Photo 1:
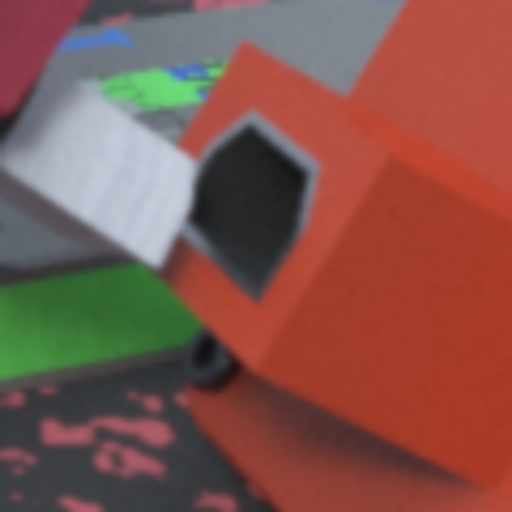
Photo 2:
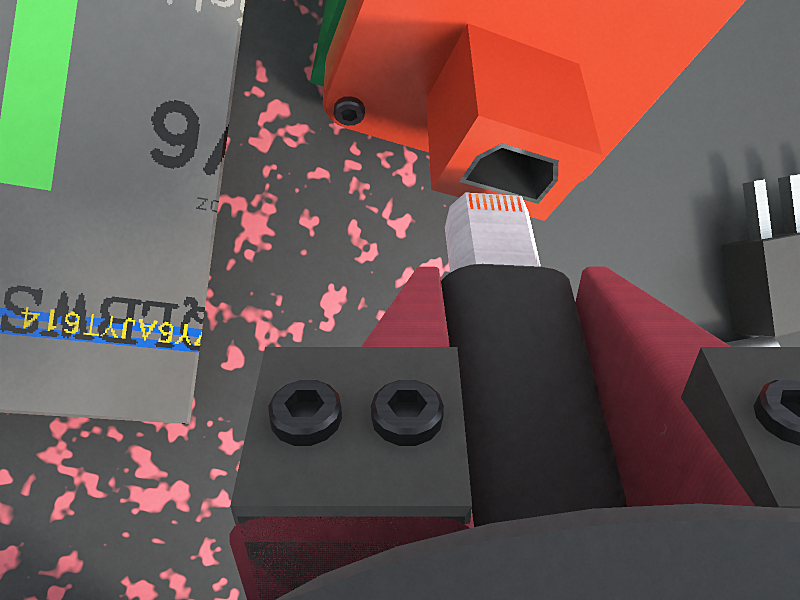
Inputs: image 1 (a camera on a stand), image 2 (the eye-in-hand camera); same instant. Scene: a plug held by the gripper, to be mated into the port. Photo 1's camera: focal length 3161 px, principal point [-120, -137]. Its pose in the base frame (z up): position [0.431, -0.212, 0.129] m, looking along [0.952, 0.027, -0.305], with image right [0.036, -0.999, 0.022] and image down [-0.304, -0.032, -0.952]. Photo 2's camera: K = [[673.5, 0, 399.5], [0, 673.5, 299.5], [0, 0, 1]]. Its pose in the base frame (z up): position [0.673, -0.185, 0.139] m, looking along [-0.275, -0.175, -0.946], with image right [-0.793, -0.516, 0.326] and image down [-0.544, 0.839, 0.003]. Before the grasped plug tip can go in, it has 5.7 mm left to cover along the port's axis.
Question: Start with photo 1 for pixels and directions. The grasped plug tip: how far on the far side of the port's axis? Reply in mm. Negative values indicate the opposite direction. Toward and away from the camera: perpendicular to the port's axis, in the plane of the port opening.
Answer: 3.8
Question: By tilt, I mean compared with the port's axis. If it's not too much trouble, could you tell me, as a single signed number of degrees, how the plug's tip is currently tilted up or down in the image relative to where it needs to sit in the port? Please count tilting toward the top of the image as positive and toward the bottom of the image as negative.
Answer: -5°
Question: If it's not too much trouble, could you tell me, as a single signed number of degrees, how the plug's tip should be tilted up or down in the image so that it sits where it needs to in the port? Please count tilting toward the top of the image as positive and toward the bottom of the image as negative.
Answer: +5°
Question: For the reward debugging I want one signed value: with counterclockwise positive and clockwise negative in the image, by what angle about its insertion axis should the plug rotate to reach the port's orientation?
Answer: -15°
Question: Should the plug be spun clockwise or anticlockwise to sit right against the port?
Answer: clockwise
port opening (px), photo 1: [247, 198]
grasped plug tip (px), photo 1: [135, 202]
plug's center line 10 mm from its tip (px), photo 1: [34, 136]
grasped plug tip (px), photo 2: [487, 211]
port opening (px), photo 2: [514, 173]
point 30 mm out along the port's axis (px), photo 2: [537, 326]
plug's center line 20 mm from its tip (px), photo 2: [504, 306]
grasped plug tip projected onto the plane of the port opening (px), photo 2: [484, 185]
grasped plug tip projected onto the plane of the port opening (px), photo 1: [195, 233]
